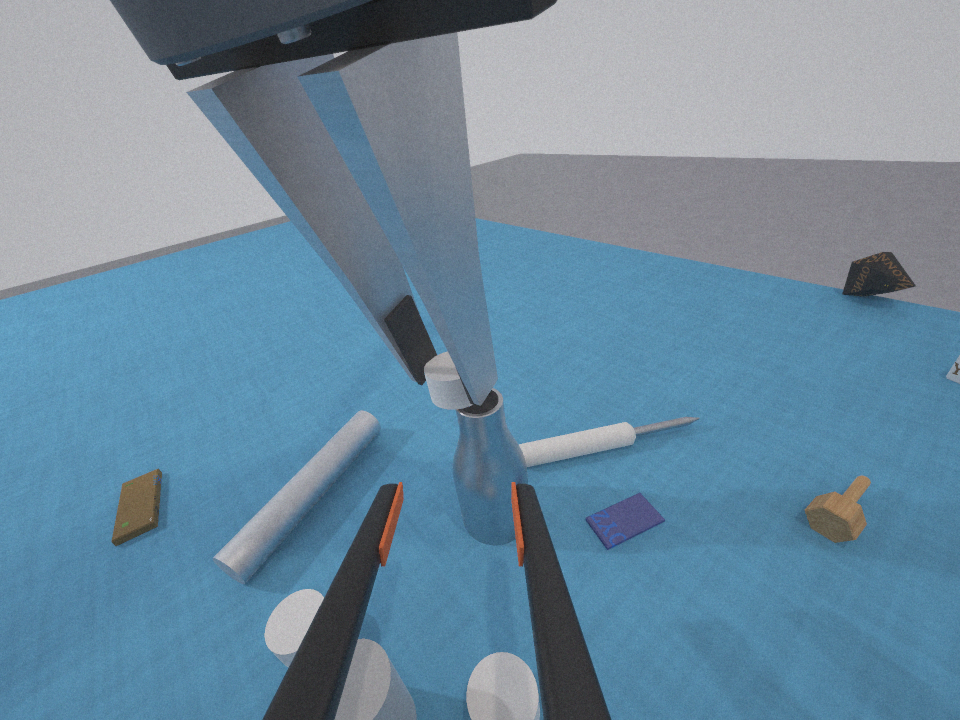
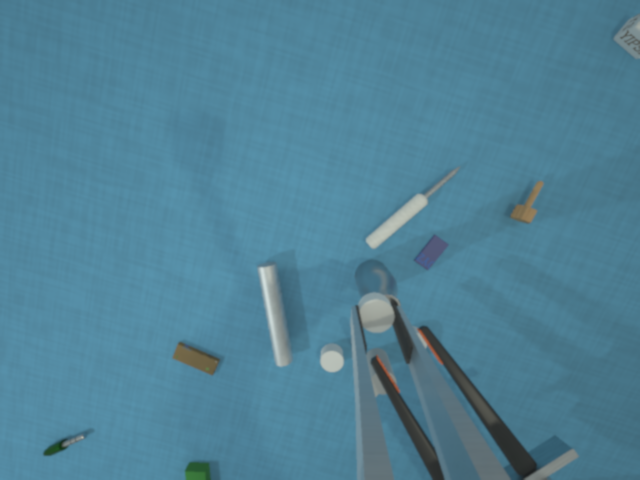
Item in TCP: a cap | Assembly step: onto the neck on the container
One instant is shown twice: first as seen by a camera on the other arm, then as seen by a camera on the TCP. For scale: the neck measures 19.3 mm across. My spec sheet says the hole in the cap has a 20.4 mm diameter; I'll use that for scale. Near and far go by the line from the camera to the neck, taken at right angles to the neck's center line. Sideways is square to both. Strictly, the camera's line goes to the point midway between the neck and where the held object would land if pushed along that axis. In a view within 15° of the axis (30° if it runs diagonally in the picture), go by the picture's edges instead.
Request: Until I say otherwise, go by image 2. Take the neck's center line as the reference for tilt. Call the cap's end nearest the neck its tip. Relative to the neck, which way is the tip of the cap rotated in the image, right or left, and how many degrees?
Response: Right, 3 degrees

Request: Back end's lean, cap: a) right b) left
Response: b

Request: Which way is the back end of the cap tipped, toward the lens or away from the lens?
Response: Toward the lens

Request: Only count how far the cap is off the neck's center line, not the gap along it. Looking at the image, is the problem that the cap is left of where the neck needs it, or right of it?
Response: It's left of it.

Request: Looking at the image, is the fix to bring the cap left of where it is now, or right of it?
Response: The fix is to bring it right.

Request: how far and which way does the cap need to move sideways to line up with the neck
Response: 8.5 mm right
